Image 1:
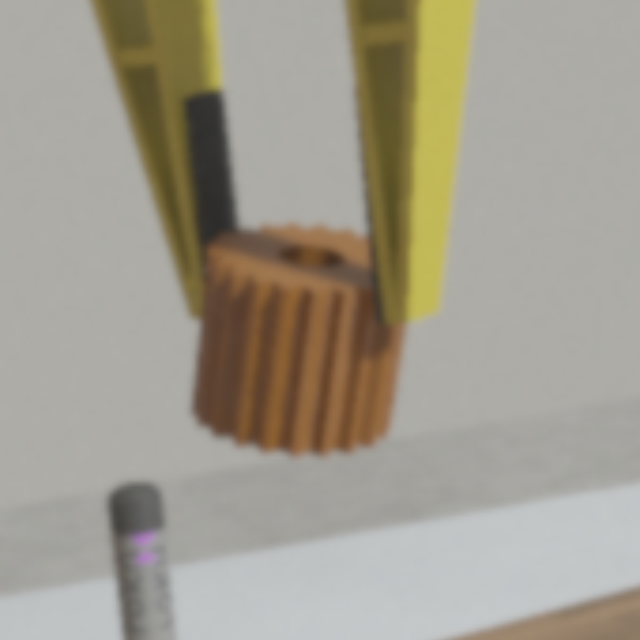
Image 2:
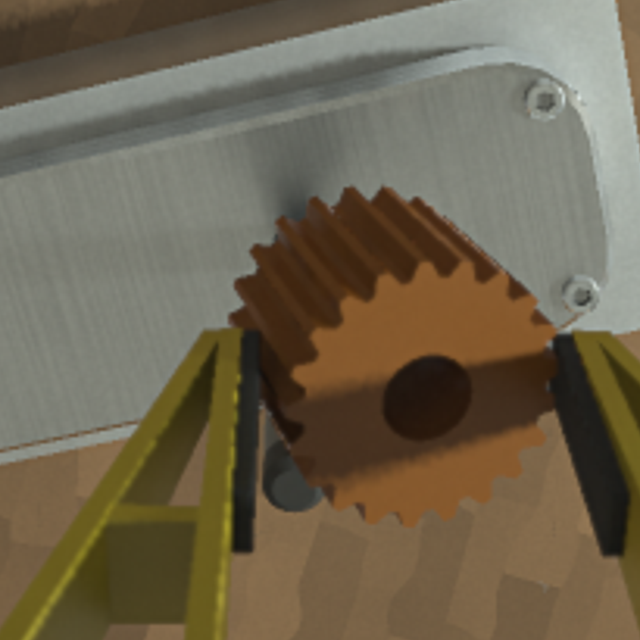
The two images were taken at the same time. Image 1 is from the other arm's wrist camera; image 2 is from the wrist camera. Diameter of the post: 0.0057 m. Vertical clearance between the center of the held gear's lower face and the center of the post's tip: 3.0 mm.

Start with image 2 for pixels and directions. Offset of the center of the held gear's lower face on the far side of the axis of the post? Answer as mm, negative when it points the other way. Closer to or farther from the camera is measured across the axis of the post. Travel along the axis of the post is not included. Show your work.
Image 2: leading end at (353, 307), post at (294, 489)
Image 1: leading end at (290, 417), post at (133, 486)
Let g be the gap along the axis, d the offset away from image 2's camera, and s the offset to the right in image 2
s ≈ 5.5 mm
In image 2 it looks -14.5 mm out along the axis: 0.5 g + 0.86 d - 0.04 s = -14.5
In image 1 it looks 4.8 mm out along the axis: 0.98 g - 0.14 d - 0.14 s = 4.8
Solving: g = 3.1 mm, d = -18.4 mm
So: -18.4
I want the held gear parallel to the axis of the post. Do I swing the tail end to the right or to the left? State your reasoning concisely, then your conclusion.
Leading end at (353, 307)
10 mm back along its center line: (395, 358)
If it were straight, that would be at (358, 360)
The difference has a component of 37.1 px to the right
At about 13.46 px/mm, that's 37.1 / 13.46 = 2.8 mm
Its tail end leans asin(2.8 / 10) = 16° that way, so its leading end points to the left
So: Left
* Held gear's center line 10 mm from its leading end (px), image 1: (302, 323)
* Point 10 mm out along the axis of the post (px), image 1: (122, 386)
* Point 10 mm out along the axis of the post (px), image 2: (294, 552)
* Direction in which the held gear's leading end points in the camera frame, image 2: [-0.24, -0.34, 0.91]
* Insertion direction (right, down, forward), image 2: [0.04, -0.36, 0.93]
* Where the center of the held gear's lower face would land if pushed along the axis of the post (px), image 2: (352, 293)
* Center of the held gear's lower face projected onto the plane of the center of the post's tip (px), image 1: (292, 447)
